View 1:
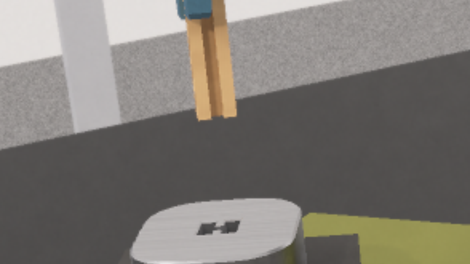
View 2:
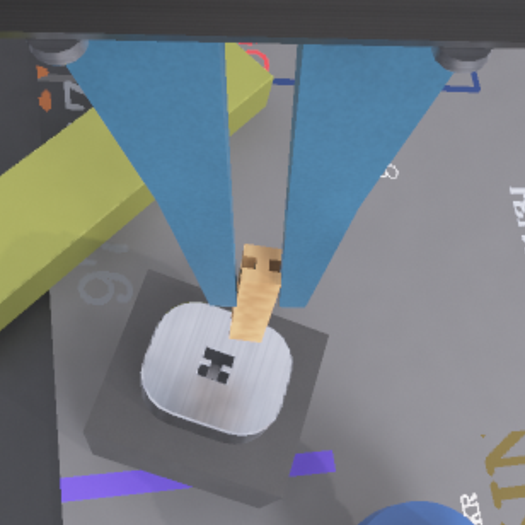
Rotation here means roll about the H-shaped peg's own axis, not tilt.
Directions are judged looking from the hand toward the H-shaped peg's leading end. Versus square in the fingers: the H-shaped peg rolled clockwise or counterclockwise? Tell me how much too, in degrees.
Clockwise, 4°
